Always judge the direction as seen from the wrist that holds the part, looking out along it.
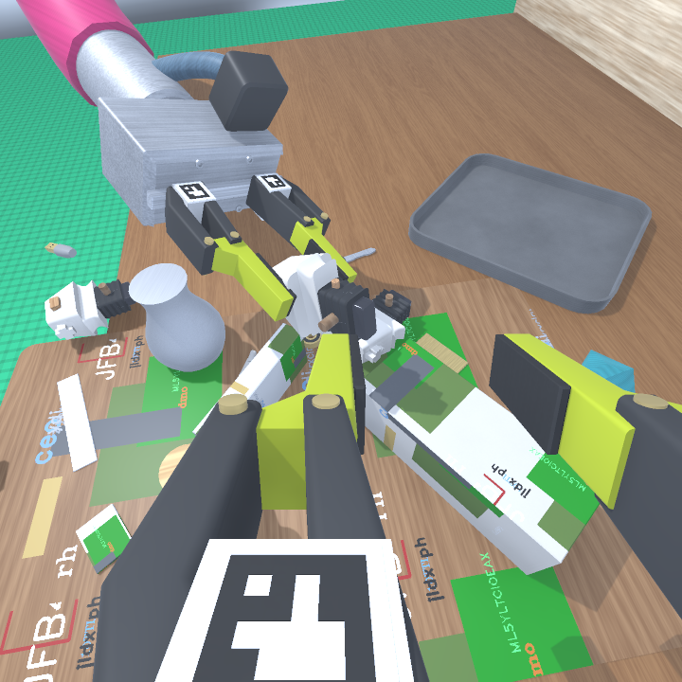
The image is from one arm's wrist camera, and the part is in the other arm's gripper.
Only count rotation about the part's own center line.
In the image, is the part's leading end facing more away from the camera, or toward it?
Toward
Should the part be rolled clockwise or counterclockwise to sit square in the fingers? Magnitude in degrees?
14 deg counterclockwise
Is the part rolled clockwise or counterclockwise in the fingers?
Clockwise
